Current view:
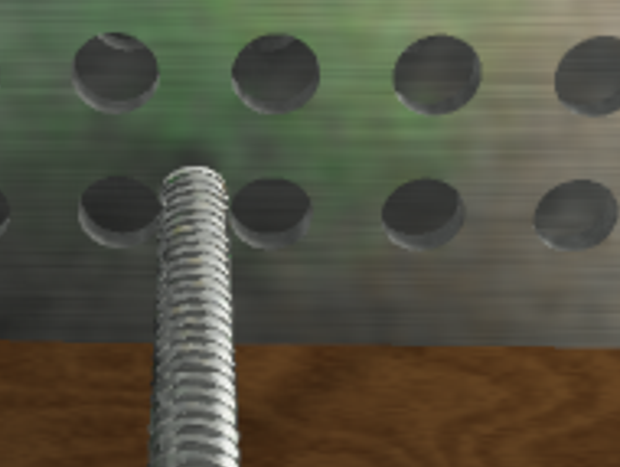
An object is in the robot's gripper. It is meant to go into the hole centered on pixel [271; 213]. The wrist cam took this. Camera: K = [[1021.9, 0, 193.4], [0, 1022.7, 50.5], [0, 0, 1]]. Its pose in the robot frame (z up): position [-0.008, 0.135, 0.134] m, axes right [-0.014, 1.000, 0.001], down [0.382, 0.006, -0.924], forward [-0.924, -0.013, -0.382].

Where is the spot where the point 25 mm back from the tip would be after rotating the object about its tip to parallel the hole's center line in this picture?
[188, 389]
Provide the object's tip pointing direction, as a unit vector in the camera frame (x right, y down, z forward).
[0.00, -0.51, 0.86]
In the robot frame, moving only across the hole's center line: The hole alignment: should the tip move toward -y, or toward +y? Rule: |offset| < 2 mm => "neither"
+y
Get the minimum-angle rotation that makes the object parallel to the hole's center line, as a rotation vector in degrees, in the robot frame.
[0, -9, -1]
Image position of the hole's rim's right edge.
[312, 212]
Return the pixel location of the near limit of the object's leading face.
[192, 164]
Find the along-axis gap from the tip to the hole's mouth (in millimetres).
2 mm
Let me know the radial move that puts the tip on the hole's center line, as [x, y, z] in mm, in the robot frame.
[0.0, 6.9, -3.5]
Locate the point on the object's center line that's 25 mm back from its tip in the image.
[193, 432]
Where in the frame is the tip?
[193, 191]
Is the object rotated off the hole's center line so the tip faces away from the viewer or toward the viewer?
Toward
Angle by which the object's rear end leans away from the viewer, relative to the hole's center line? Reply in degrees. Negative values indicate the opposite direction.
+9
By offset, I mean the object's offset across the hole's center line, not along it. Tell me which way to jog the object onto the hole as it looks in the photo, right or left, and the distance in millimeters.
Right, 7 millimeters
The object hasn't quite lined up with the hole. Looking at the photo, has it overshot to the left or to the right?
It has overshot to the left.
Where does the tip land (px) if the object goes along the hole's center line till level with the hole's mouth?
[194, 179]
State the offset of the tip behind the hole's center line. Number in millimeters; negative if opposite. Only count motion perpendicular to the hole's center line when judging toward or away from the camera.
-4
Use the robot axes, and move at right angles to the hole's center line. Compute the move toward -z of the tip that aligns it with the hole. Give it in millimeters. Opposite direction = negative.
+3
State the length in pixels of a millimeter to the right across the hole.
11.2
